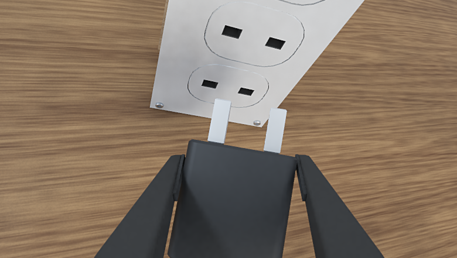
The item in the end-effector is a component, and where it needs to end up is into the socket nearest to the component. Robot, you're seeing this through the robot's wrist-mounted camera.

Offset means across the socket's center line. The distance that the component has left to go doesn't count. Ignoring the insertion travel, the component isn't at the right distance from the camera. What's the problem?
It's too close to the camera.

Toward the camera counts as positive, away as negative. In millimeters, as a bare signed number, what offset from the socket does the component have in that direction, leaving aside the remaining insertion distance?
4

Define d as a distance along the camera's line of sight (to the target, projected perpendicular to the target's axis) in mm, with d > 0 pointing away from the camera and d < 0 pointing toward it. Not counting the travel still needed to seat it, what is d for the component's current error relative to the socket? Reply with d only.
-4

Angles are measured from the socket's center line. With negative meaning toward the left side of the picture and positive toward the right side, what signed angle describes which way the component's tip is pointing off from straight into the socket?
+11°

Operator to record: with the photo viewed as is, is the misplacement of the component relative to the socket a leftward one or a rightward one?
Leftward

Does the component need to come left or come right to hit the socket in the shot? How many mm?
Right, 2 mm

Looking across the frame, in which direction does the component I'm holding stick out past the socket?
To the left.

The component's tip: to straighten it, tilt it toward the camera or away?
Away, by 25°.

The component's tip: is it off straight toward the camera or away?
Toward, by 25°.

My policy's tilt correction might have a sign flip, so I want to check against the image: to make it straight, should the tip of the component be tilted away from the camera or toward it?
The tip should be tilted away from the camera.
